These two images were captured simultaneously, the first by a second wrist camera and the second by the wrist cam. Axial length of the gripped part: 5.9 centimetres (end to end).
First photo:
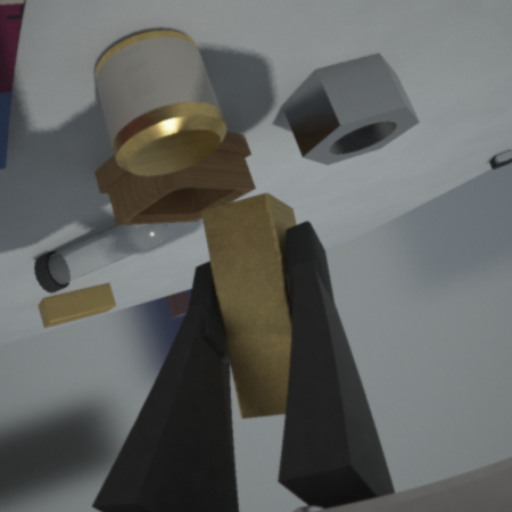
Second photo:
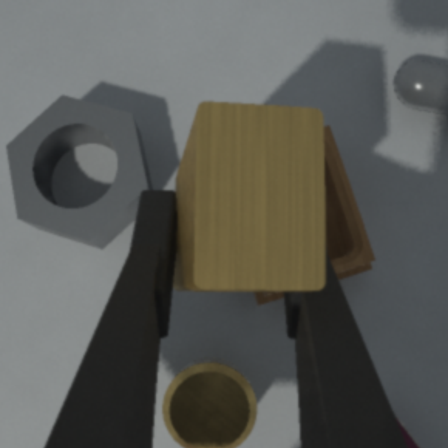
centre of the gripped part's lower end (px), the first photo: (250, 210)
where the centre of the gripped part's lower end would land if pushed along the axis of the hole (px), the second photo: (215, 239)
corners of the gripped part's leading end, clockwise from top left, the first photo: (199, 211), (267, 192), (294, 209), (237, 224)
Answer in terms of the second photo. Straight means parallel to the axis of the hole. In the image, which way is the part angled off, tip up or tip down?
Tip up
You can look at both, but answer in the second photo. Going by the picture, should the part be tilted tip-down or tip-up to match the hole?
tip-down
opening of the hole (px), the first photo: (188, 206)
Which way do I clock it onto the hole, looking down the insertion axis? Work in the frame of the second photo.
Counterclockwise
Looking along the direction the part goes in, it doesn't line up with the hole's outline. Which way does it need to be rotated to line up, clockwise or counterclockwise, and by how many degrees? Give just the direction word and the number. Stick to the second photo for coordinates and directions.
counterclockwise 18
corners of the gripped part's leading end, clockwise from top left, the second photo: (175, 174), (255, 177), (254, 292), (173, 291)
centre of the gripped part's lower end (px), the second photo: (214, 233)
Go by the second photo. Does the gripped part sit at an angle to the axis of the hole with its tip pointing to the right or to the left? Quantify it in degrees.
7° left
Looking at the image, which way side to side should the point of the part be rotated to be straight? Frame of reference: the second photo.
Right
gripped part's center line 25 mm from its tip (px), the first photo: (266, 290)
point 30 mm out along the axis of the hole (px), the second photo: (317, 183)
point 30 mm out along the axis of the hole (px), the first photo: (215, 288)
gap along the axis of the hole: 12.2 mm
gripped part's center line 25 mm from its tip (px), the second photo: (229, 221)
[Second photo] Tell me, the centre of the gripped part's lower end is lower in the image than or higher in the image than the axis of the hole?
lower
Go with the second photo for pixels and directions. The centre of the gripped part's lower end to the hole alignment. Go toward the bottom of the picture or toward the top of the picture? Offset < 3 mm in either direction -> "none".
up
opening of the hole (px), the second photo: (299, 207)
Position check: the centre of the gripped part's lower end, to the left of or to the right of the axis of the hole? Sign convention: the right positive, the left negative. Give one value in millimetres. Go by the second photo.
-23.1
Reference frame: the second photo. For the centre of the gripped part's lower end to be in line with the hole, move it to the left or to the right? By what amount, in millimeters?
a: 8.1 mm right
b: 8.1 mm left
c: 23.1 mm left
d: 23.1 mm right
d
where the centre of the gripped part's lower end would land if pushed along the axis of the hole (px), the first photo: (237, 174)
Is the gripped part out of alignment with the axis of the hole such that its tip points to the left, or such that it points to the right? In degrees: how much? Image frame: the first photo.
8° right
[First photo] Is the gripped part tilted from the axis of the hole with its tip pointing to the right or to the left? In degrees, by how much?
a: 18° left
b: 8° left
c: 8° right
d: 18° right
c
